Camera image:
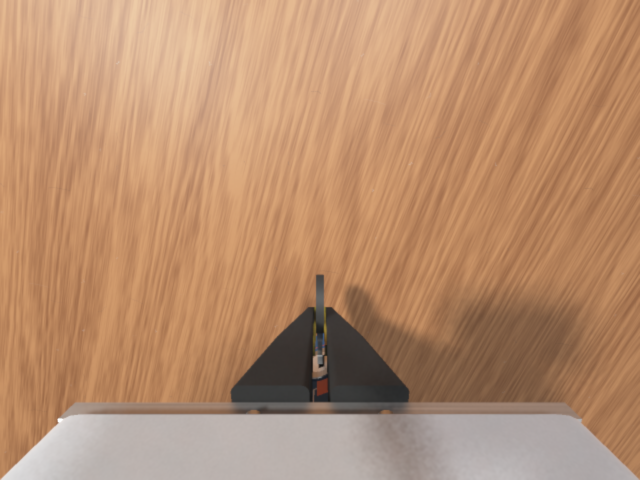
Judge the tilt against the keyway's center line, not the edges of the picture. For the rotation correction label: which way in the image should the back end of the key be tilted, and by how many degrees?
Left, 22°
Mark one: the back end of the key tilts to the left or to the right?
right
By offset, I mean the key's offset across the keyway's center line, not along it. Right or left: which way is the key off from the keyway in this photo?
It's off to the left.
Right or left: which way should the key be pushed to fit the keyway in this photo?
It should be pushed to the right.
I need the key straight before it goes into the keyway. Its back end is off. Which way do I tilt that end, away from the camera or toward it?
Away from the camera.
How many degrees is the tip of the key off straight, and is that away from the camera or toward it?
9°, away from the camera
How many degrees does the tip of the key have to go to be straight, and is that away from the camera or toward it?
9°, toward the camera
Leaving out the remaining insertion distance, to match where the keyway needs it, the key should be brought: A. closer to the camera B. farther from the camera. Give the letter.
B
